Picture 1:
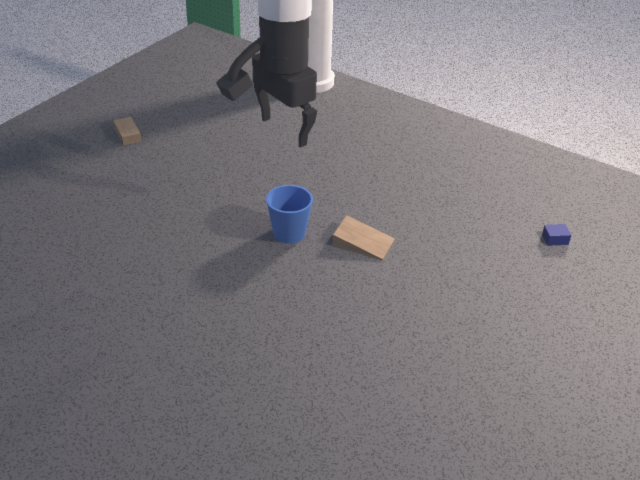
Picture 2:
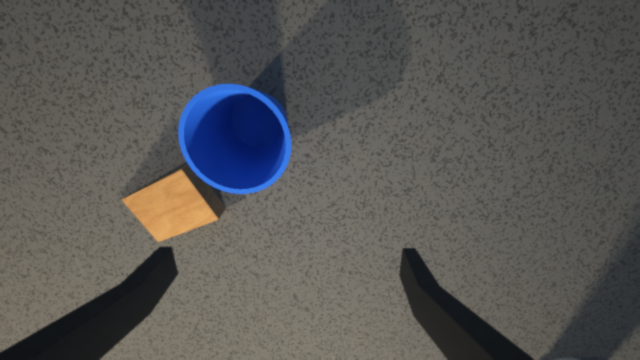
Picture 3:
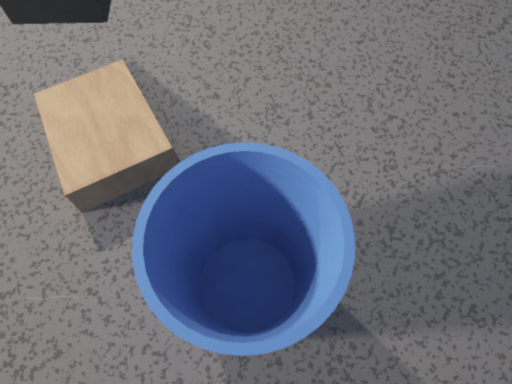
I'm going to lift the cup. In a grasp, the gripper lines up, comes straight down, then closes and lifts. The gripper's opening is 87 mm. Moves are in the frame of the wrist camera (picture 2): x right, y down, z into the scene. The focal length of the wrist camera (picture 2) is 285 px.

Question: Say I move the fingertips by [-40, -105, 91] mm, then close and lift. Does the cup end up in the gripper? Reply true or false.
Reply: false

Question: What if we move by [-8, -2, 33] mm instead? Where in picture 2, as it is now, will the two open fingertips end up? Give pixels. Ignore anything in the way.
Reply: [191, 238] and [365, 239]

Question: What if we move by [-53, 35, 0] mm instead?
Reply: [37, 350] and [260, 353]

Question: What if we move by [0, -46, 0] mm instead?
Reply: [175, 143] and [400, 142]

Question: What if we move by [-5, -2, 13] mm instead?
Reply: [177, 248] and [380, 249]

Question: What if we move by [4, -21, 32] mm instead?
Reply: [214, 200] and [389, 201]

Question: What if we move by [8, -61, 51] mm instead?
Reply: [234, 127] and [388, 127]

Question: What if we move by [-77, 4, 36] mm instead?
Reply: [61, 248] and [229, 249]
